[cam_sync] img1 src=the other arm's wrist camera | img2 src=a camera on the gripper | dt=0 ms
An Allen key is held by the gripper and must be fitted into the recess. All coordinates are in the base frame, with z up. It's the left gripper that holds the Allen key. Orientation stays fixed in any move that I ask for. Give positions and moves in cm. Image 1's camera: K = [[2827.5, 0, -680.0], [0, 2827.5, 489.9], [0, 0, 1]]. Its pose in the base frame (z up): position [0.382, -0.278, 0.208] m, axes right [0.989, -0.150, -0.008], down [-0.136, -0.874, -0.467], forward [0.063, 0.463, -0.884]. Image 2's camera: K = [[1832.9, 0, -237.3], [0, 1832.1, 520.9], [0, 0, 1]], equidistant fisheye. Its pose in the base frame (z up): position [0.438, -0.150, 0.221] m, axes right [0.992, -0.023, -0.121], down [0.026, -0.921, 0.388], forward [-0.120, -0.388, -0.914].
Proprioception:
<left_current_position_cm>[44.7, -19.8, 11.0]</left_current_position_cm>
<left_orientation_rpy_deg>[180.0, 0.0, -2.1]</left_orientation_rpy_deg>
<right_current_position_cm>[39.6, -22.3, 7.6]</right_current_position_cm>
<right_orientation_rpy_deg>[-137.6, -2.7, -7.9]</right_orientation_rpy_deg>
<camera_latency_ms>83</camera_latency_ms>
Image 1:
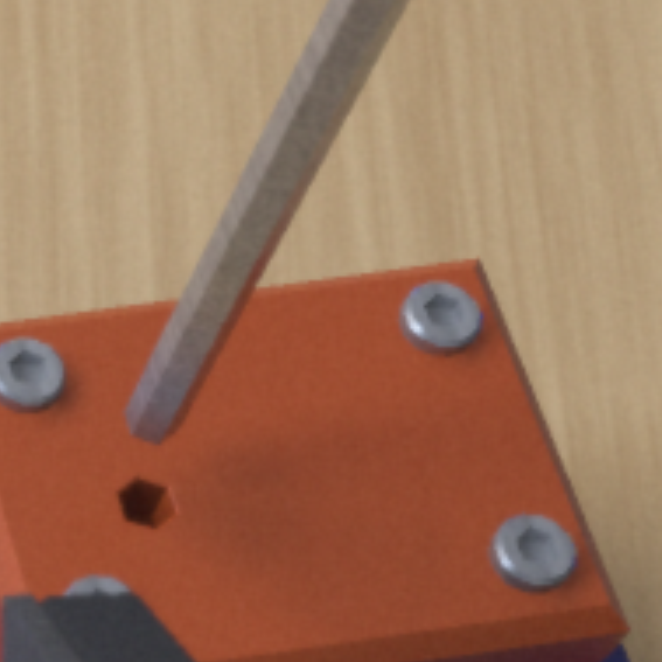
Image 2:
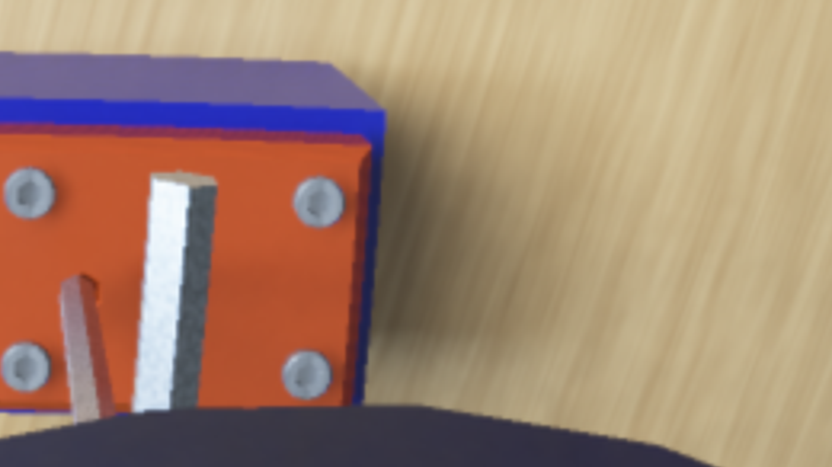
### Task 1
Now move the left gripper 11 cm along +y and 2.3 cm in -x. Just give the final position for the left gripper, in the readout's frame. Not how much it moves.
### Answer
[42.4, -8.8, 11.0]

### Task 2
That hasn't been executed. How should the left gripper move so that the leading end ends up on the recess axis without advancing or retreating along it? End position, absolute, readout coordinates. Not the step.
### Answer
[44.8, -20.0, 11.0]

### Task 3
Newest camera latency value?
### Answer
83 ms
